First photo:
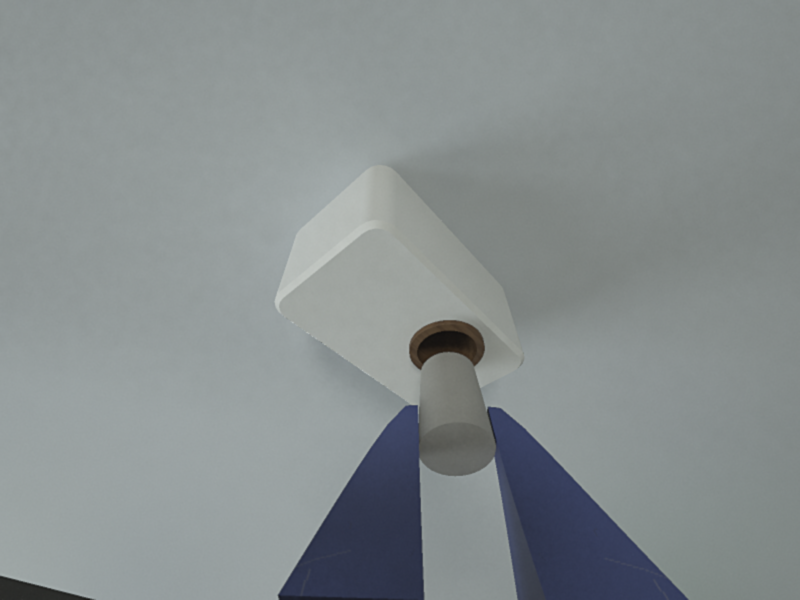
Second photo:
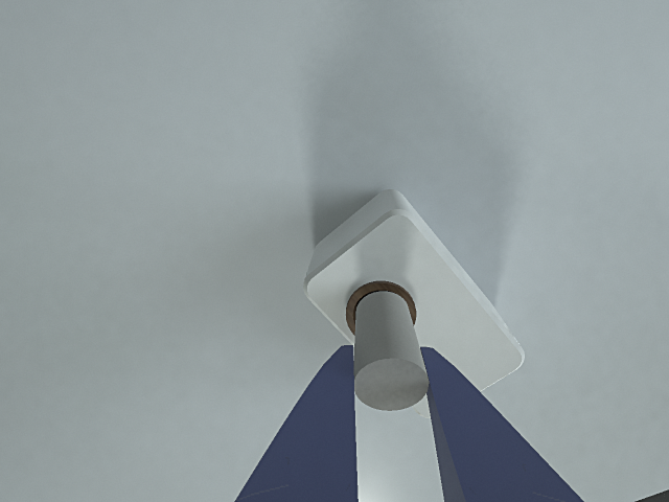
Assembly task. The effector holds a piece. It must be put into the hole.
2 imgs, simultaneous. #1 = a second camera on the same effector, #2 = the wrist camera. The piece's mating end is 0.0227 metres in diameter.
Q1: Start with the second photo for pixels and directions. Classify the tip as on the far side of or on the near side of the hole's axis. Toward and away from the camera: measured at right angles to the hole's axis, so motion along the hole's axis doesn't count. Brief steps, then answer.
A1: The second photo: tip at (382, 312), hole at (380, 315)
The first photo: tip at (447, 374), hole at (446, 351)
Let g be the gap along the axis, d the offset away from the second photo's camera, and s the offset to the right in the second photo
s ≈ 0.7 mm
In the second photo it looks -1.1 mm out along the axis: 0.47 g + 0.88 d = -1.1
In the first photo it looks 8.5 mm out along the axis: 0.74 g - 0.67 d - 0.01 s = 8.5
Solving: g = 7.0 mm, d = -5.0 mm
Final answer: Near side
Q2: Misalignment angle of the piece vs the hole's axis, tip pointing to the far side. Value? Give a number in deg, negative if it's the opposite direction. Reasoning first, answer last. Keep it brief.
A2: If it were straight, the piece would be seen about 28° from end-on
It's seen about 39° from end-on
Its tail end leans 39 - 28 = 11° to the far side, so its tip points to the near side
Final answer: -11
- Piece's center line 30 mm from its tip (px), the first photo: (454, 433)
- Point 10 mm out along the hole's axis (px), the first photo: (449, 371)
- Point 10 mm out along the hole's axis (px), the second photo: (382, 327)
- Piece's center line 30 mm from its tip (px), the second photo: (389, 369)
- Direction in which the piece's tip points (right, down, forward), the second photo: [0.03, -0.50, 0.86]
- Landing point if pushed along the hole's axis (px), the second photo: (381, 304)
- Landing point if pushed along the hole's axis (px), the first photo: (446, 360)
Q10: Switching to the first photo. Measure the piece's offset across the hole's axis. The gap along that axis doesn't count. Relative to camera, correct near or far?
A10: Near
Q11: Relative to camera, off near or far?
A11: Far
